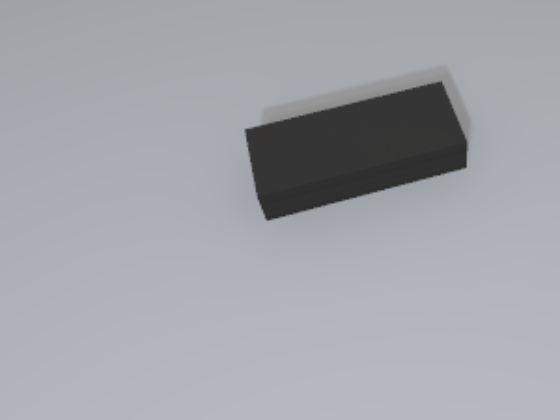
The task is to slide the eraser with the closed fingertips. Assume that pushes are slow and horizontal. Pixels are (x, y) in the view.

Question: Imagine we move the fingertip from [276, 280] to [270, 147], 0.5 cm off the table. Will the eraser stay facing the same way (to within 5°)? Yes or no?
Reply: No
